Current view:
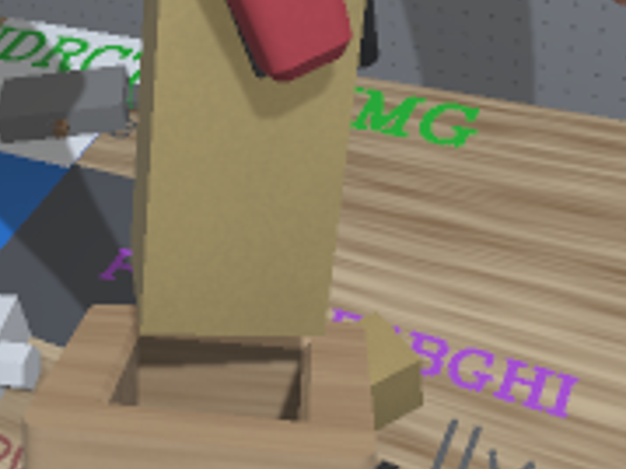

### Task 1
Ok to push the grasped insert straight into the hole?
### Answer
Not yet. Tilt the grasped insert's back end 2.6° left and 6.8° farther from the camera, pivoting on its tip. Turn it 13.7° clockwise, as seen from its back end. Shift the grasped insert 0.7 mm left and 4.9 mm closer to the camera. Then guide it straight in.

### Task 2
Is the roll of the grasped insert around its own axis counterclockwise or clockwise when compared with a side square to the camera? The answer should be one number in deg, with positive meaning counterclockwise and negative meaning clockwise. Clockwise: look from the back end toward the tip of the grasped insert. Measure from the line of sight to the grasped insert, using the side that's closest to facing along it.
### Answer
9.9

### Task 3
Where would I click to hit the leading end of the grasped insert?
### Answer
(220, 292)

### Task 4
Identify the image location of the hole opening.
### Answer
(211, 368)

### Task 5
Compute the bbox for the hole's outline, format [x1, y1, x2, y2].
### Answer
[106, 327, 303, 417]

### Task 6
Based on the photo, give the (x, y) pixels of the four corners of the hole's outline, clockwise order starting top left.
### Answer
(139, 327), (303, 341), (299, 417), (106, 399)

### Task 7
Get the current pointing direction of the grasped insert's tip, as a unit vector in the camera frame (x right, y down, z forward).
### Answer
[-0.05, 0.94, 0.32]

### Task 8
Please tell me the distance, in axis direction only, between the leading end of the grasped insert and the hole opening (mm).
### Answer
7.4 mm

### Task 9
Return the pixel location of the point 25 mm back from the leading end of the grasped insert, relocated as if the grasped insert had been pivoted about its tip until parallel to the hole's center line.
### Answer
(227, 80)

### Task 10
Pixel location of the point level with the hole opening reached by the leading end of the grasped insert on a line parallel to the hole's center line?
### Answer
(218, 351)
